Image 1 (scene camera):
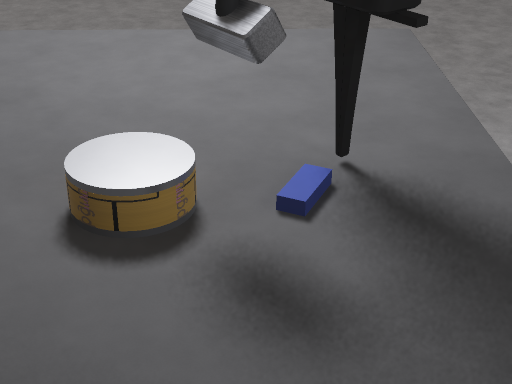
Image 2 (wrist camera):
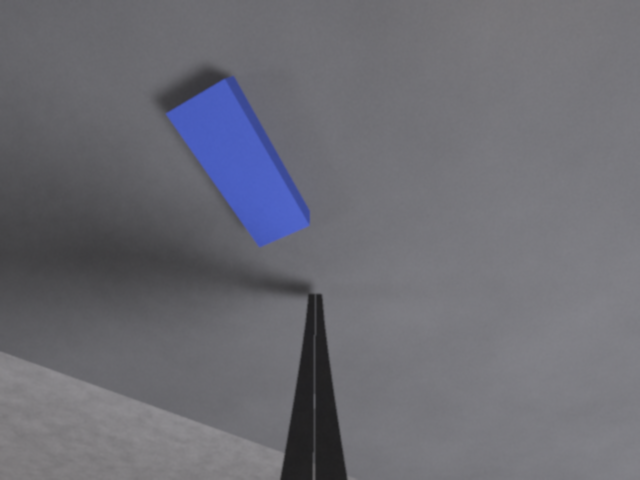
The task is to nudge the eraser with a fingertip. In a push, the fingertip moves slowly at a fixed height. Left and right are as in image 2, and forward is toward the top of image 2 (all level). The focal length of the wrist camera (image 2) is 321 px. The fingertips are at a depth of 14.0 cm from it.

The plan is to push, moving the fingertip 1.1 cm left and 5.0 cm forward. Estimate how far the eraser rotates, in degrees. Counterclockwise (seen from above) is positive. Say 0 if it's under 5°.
12

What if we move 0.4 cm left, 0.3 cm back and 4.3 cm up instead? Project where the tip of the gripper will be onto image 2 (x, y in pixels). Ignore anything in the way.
(301, 395)

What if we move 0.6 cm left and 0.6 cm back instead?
(302, 309)
